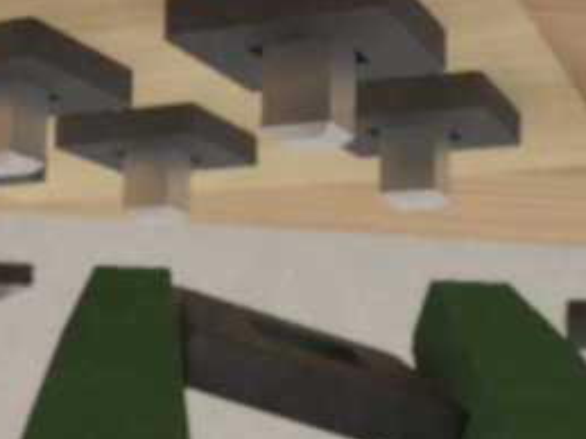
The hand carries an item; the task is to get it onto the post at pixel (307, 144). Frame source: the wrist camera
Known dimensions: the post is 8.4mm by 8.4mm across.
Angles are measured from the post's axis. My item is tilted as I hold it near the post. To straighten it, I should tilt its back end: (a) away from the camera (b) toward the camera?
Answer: b

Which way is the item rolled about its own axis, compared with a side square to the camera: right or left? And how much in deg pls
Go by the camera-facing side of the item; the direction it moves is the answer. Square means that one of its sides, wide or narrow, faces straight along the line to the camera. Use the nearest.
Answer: 14 degrees right

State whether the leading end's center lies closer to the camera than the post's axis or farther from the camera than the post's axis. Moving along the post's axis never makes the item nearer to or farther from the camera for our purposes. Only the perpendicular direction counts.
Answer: Closer

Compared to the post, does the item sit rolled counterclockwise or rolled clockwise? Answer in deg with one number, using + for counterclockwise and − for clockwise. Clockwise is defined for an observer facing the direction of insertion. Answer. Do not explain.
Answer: -34

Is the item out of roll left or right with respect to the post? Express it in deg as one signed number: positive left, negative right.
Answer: -34

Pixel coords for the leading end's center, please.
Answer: x=307, y=342

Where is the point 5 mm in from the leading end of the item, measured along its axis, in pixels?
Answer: x=291, y=389

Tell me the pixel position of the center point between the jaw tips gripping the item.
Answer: x=293, y=302

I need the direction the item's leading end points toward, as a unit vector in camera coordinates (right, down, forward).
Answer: [0.31, -0.95, -0.09]

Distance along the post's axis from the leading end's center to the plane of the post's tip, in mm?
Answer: 24.3 mm

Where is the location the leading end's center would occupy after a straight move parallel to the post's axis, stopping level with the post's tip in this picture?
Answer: x=310, y=102

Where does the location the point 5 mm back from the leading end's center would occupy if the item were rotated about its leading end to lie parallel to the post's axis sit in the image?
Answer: x=307, y=393

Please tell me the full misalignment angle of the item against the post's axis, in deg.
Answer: 21
